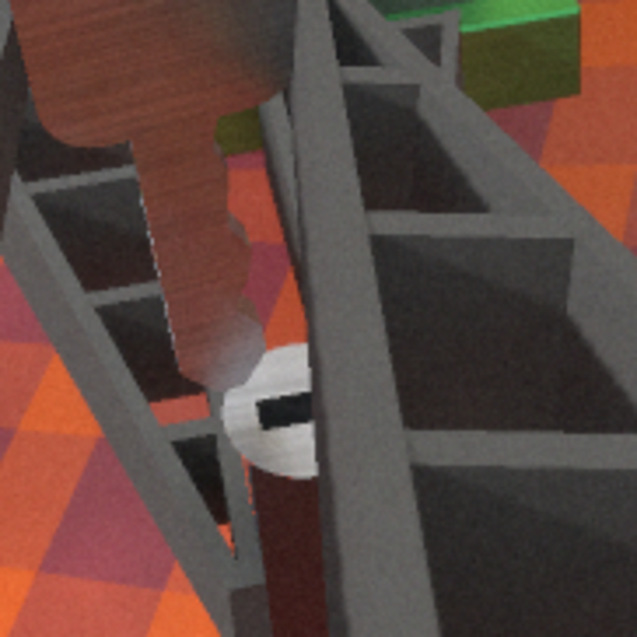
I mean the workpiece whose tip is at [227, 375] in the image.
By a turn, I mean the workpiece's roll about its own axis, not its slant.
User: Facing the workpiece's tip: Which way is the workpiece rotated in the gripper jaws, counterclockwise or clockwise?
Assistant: clockwise
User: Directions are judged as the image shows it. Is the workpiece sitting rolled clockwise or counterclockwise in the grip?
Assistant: counterclockwise
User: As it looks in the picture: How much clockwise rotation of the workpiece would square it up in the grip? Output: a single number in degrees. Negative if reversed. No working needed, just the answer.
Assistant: 13
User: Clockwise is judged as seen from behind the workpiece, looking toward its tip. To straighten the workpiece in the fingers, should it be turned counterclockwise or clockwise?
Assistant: clockwise
